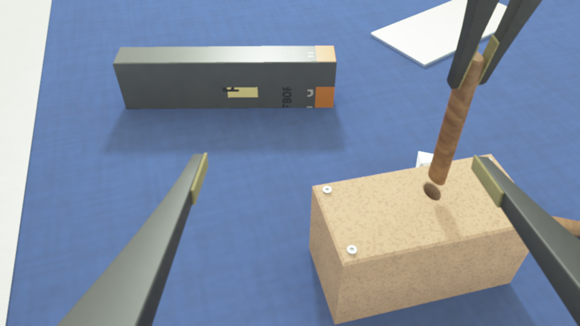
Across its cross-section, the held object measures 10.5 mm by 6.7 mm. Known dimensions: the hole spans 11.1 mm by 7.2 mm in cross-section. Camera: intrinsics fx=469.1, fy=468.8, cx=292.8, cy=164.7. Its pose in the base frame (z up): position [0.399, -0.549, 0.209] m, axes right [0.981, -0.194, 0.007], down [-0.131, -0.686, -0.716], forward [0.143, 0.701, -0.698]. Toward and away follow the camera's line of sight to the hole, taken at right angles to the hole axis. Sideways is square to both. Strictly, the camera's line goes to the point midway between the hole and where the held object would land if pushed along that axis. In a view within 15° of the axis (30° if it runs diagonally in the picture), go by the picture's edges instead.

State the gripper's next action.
It's lined up and straight, so guide it straight in.

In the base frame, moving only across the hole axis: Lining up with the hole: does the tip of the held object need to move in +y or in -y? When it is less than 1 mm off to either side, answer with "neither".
neither

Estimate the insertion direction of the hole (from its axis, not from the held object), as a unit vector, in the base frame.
[0.00, 0.00, -1.00]

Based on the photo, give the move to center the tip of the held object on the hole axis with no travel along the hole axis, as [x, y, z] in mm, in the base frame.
[0.1, 0.1, 0.0]

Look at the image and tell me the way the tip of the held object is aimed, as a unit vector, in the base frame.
[0.00, -0.01, -1.00]

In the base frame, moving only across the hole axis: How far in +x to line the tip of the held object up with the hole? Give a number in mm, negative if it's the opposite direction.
+0.1
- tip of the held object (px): (436, 178)
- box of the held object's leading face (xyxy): [429, 171, 443, 185]
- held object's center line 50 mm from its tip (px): (464, 83)
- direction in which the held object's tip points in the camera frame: [0.00, 0.72, 0.69]
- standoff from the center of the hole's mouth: 8.5 mm
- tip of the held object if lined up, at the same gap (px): (436, 178)
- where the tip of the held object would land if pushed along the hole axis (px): (432, 191)
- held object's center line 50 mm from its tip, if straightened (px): (465, 84)
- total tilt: 1°
